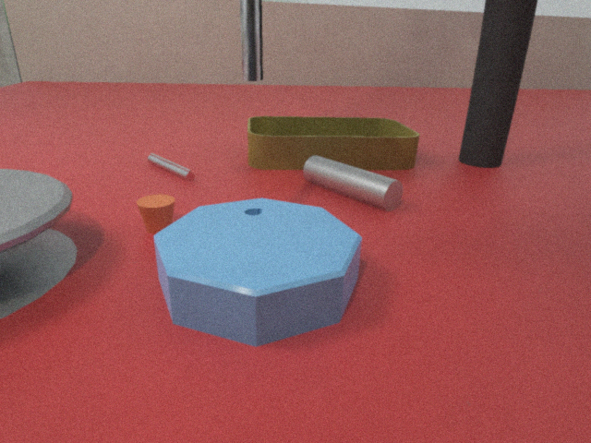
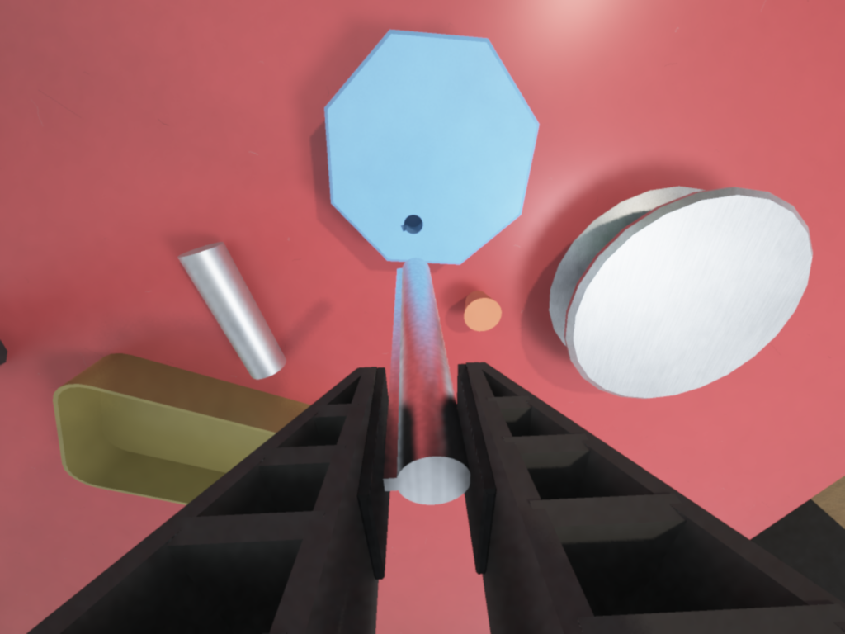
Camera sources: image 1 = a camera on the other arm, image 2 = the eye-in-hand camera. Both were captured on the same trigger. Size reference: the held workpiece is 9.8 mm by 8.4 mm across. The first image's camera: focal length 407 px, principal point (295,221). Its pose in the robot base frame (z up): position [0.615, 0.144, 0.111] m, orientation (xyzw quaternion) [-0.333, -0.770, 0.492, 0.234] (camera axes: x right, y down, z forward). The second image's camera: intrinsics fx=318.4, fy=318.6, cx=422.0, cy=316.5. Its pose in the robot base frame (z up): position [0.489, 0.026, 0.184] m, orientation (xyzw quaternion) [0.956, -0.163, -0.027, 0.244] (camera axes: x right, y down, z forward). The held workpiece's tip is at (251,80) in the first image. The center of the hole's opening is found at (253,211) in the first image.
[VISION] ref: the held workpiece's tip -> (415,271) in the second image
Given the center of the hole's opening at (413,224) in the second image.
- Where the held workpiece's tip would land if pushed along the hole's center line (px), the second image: (414,223)
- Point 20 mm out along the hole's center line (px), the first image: (252,176)
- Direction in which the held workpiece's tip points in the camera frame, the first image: [-0.02, 0.91, 0.42]
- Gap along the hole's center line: 67.6 mm
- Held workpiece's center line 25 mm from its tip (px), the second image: (418,307)
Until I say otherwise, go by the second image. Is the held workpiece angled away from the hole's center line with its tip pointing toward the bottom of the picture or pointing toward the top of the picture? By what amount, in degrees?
0°
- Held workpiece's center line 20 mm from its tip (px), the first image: (250,33)
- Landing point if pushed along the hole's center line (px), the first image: (252,212)
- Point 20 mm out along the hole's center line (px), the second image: (413,234)
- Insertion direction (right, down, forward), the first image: [-0.03, 0.91, 0.41]
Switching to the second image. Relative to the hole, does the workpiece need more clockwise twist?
No.
